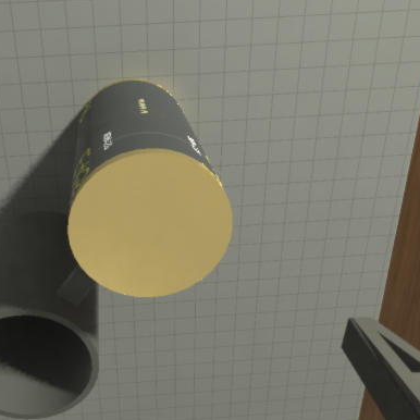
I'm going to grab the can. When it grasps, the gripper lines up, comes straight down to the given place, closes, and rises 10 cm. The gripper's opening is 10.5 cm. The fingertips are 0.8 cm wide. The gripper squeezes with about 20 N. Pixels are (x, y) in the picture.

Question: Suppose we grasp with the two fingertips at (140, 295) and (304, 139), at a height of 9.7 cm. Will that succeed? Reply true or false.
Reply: false
